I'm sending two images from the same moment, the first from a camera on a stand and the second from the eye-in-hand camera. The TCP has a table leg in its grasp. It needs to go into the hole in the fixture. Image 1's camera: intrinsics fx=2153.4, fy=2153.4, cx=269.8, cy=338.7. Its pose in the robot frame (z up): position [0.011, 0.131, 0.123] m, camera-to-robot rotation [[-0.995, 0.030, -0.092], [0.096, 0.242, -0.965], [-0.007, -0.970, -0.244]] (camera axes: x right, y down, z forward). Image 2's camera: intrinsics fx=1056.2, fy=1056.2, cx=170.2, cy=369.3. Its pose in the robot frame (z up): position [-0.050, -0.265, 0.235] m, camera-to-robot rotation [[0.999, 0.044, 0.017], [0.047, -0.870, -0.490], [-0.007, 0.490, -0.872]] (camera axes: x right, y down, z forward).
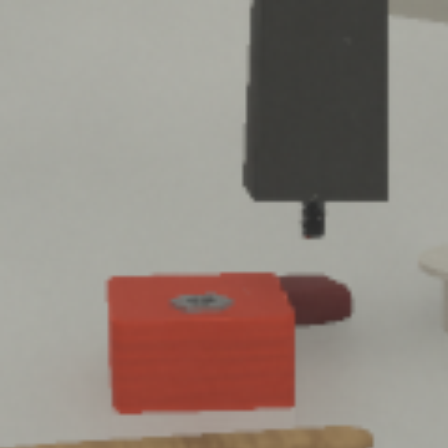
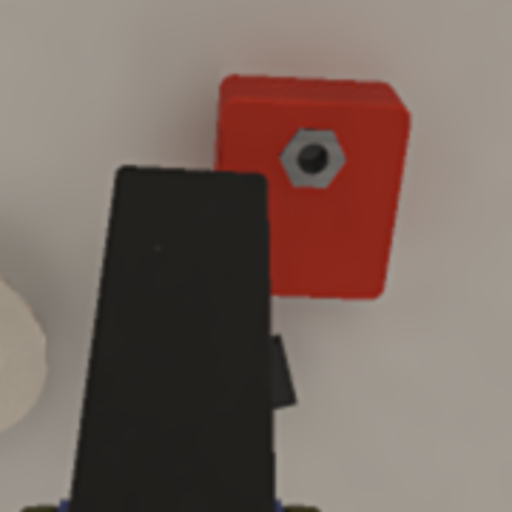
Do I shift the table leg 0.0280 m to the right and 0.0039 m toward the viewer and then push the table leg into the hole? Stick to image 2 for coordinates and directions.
No. Swing the table leg's back end 2.2° to the right, pivoting on its tip. Then make that move, and guide it straight in.
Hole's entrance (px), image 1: (201, 300)
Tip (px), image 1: (312, 236)
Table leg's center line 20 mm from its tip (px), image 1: (314, 148)
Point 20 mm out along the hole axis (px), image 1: (199, 211)
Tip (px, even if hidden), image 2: (189, 219)
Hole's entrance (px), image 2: (313, 159)
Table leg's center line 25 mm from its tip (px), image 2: (186, 272)
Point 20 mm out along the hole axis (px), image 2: (324, 190)
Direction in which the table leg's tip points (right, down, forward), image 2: [0.04, -0.52, 0.85]
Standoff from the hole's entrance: 0.0116 m
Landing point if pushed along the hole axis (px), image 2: (188, 200)
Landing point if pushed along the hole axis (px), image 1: (312, 286)
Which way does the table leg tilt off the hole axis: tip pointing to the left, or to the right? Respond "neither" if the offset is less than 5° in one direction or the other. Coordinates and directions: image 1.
neither
